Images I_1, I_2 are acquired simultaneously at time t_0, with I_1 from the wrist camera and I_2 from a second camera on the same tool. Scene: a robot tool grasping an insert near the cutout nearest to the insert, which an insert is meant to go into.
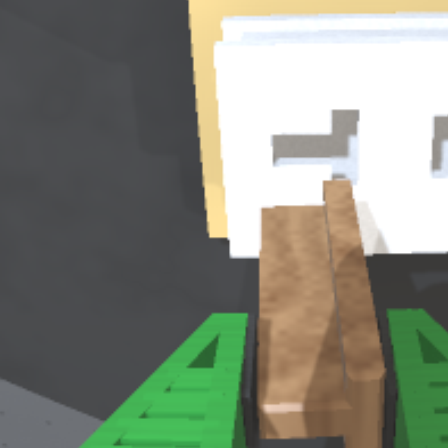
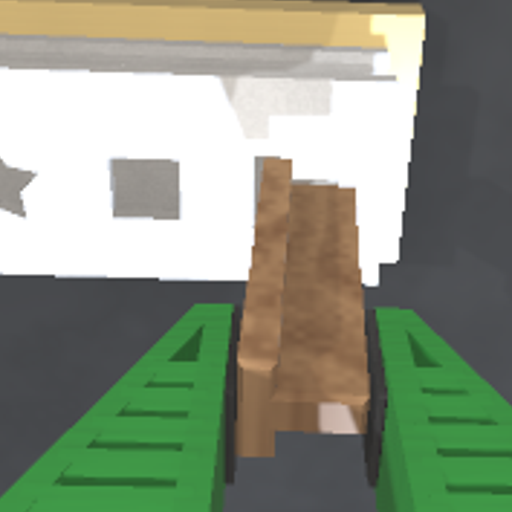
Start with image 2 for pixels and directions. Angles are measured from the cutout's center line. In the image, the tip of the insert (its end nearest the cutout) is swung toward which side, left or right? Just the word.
right
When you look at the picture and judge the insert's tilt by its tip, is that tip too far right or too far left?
The tip is too far right.
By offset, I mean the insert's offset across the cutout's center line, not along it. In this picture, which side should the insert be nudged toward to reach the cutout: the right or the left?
It should be nudged toward the left.
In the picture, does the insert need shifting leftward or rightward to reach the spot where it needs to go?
It needs shifting leftward.
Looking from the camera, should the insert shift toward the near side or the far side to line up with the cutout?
Far side
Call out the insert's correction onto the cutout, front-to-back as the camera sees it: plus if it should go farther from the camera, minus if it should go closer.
+6.1 mm
